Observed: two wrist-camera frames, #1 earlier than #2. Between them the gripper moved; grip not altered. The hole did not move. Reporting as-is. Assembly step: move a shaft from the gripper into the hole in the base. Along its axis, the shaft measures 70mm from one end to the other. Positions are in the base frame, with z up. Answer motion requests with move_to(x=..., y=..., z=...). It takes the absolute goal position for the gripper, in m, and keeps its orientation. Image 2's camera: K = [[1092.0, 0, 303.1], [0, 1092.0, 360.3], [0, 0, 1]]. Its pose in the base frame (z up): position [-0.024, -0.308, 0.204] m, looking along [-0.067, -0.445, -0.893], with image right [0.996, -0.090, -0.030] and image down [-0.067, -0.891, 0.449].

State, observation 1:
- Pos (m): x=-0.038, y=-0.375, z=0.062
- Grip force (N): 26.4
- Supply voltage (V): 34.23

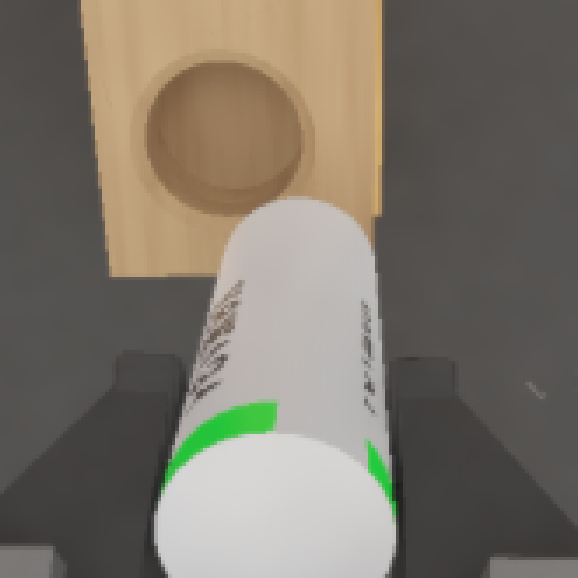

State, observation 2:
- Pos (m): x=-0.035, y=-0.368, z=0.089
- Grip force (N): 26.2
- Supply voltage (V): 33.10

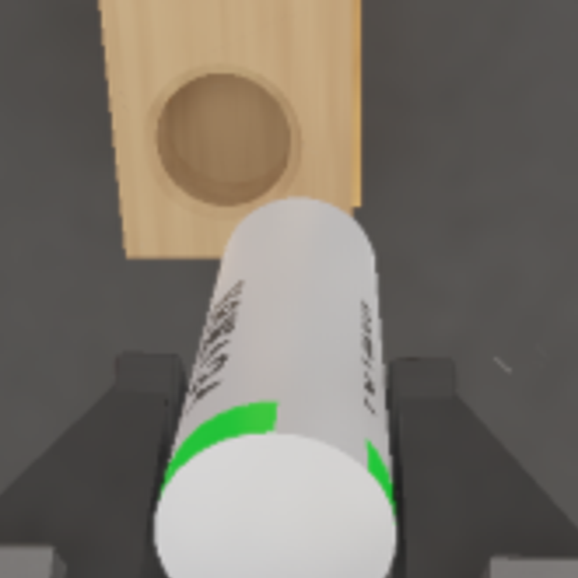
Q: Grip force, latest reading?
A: 26.2 N

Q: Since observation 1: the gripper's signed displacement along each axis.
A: x=0.003, y=0.007, z=0.027

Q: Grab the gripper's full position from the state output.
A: x=-0.035, y=-0.368, z=0.089

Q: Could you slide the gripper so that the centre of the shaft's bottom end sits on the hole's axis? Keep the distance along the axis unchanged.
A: move_to(x=-0.048, y=-0.355, z=0.089)
